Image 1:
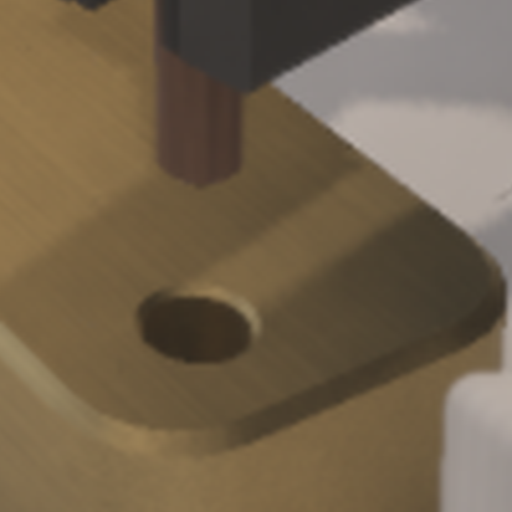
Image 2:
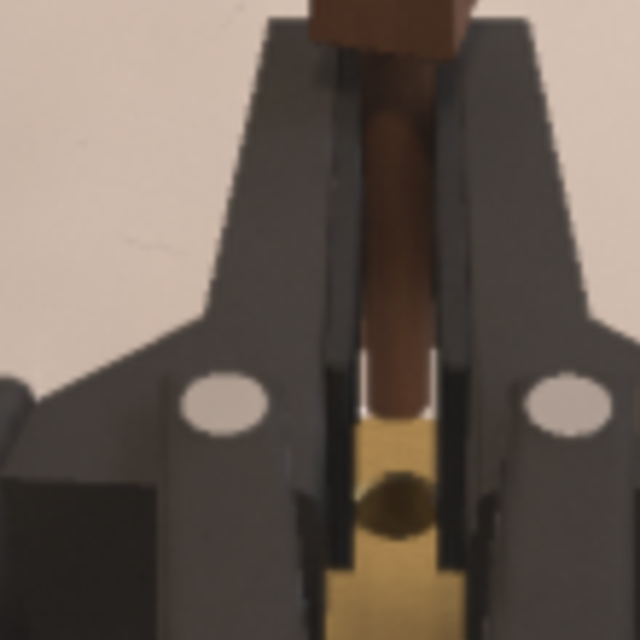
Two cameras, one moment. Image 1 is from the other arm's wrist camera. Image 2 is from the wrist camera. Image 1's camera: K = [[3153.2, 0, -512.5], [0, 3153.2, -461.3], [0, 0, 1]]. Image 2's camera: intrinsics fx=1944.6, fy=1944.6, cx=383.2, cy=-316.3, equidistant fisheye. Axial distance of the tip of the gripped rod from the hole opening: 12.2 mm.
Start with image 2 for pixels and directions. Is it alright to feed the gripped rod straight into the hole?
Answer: Yes. It's lined up and straight, so push it straight in.

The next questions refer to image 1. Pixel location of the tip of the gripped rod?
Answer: (199, 167)

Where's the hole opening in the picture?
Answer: (197, 323)

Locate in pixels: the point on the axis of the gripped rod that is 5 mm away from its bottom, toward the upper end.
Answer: (199, 100)

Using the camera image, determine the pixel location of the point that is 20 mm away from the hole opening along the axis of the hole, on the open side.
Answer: (200, 61)

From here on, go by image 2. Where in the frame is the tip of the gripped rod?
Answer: (396, 405)

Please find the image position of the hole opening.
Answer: (397, 505)

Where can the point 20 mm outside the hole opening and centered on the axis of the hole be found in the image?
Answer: (396, 334)

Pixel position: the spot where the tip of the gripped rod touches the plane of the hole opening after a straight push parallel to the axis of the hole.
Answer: (397, 505)

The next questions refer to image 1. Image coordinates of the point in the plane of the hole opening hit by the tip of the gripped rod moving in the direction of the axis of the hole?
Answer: (197, 323)
